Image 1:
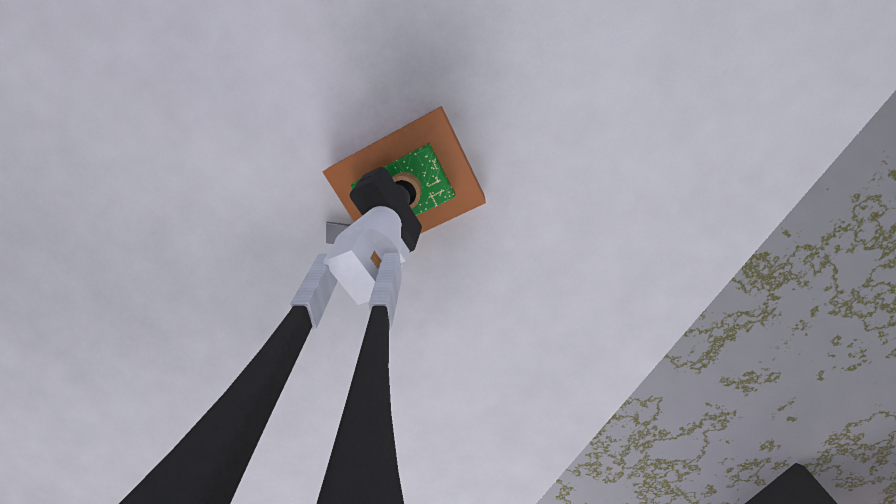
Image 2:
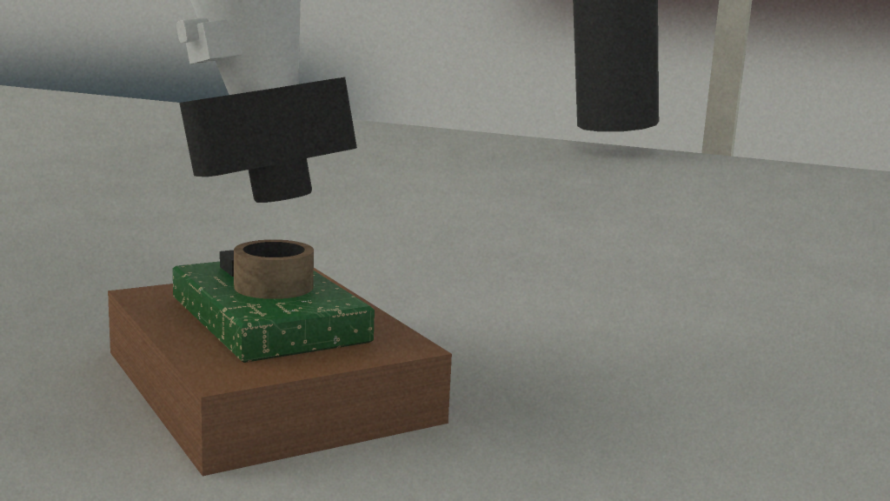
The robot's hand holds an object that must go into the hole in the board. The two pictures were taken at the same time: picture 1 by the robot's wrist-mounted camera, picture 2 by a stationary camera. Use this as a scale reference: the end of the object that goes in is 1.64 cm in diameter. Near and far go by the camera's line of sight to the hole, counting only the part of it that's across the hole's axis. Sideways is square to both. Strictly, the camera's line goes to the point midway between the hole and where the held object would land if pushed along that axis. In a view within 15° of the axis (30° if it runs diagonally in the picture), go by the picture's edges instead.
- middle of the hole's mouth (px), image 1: (402,193)
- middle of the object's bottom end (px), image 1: (396,196)
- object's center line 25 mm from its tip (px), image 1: (386,217)
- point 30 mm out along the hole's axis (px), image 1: (394,208)
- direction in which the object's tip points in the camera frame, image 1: [0.12, -0.57, 0.81]
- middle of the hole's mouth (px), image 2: (274,249)
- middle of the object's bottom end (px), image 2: (283,197)
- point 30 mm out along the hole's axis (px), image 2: (274,143)
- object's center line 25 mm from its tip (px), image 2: (267,107)
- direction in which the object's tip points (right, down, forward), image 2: [0.15, 0.97, 0.19]
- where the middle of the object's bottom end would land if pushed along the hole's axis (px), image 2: (283,248)
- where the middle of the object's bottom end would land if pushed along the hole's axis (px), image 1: (400,189)
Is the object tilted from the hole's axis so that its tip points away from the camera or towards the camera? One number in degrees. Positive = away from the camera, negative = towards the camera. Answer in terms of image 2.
-6
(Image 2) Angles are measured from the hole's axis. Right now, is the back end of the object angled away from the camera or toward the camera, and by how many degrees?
Away from the camera, 6 degrees
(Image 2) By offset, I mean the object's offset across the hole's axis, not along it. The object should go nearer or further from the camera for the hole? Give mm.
Nearer, 1 mm.
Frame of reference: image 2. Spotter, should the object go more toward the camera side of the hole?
Yes
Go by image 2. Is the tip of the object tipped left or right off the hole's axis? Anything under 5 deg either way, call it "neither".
right
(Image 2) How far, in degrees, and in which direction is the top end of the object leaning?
11° to the left
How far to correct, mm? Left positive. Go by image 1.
-2 mm
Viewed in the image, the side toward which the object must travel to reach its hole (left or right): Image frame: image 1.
Right
